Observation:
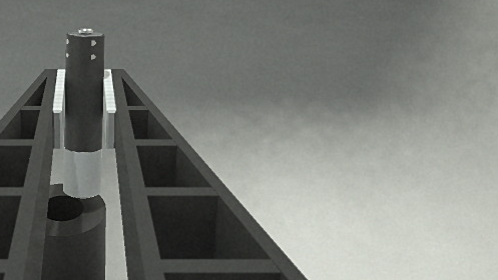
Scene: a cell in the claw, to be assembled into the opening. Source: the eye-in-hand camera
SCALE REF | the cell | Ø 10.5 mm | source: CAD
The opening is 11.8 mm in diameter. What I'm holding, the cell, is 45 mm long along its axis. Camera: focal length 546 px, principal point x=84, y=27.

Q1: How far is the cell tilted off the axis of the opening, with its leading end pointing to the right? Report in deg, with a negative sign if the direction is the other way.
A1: -2
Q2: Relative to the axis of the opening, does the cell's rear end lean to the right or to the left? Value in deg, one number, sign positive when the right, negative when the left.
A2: 2
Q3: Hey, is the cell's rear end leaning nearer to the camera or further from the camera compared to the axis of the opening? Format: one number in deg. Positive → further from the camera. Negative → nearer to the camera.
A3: 12
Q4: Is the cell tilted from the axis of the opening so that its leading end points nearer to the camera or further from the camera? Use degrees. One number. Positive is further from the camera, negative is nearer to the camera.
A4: -12
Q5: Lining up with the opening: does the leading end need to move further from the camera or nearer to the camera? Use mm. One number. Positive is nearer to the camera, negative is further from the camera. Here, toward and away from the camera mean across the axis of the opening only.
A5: 2.7
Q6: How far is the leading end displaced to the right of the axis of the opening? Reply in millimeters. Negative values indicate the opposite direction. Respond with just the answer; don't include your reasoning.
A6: 5.5
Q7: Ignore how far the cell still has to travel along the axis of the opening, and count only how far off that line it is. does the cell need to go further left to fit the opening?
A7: yes
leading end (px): x=82, y=191
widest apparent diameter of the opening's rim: 43 px
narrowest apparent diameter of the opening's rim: 26 px
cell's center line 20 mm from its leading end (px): x=83, y=120
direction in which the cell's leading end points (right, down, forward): [-0.02, 1.00, 0.08]
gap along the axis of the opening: 3.2 mm
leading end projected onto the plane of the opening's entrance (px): x=82, y=201
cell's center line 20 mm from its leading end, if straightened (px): x=82, y=126
